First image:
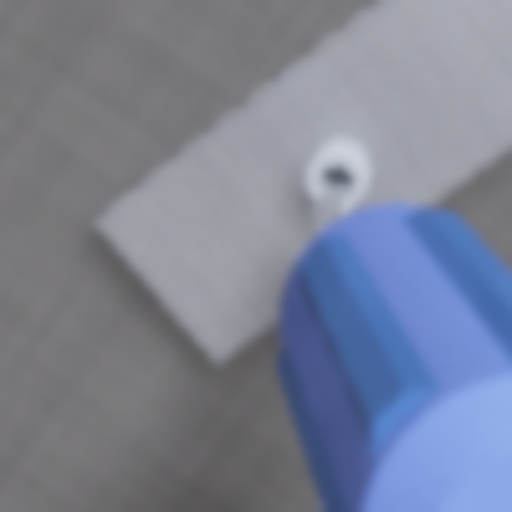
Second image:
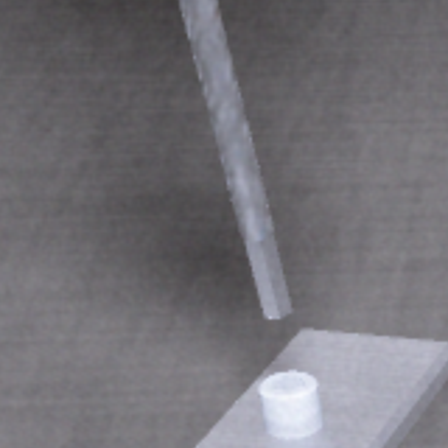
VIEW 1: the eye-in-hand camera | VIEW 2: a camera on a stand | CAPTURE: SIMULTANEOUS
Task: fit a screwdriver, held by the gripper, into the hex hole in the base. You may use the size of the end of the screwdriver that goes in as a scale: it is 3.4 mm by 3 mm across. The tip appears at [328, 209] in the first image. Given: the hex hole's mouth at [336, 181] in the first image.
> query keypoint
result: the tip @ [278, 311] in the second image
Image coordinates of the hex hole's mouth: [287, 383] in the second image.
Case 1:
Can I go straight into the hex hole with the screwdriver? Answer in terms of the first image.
Not yet. Swing the screwdriver's tail end 7 degrees left and 9 degrees to the far side, pivoting on its tip. Then guide it straight in.
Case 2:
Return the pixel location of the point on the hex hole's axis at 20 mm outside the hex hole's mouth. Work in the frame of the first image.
[325, 244]
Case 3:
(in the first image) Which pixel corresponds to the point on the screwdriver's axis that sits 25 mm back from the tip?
[358, 258]
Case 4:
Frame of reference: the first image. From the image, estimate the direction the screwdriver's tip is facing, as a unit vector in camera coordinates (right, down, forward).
[-0.16, -0.27, 0.95]
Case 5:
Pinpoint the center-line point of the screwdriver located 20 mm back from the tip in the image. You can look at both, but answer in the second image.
[235, 146]
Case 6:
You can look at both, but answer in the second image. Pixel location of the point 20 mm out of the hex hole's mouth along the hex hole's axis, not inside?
[260, 206]
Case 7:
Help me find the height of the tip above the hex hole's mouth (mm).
8.1
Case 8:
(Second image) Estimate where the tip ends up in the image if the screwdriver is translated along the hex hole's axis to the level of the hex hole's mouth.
[288, 380]
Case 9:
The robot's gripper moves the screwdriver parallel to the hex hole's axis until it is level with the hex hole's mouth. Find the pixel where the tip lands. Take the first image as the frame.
[332, 185]
